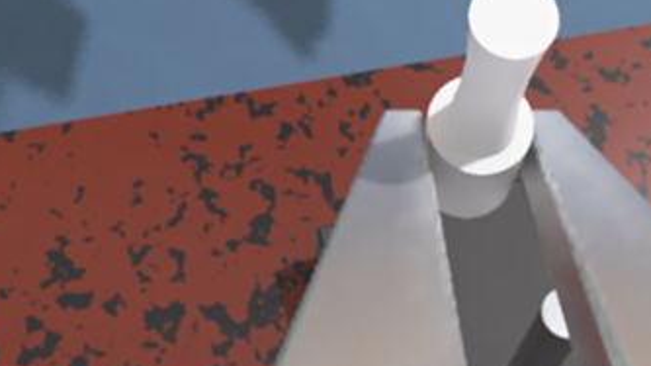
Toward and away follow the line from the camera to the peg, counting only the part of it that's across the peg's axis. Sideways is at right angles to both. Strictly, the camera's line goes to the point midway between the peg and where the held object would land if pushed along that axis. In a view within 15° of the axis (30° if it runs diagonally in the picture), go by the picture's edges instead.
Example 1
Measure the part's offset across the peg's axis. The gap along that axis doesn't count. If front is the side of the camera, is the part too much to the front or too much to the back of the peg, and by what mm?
Too much to the back, 12 mm.
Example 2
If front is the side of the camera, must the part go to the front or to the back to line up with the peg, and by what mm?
To the front, 12 mm.
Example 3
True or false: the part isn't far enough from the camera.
False
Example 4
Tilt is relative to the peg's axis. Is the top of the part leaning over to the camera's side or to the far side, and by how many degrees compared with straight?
To the camera's side, 2 degrees.
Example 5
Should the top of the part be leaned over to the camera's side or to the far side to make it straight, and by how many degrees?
To the far side, 2 degrees.
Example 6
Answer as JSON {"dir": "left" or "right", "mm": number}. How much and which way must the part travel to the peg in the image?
{"dir": "right", "mm": 20}
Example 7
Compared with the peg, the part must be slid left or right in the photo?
Right
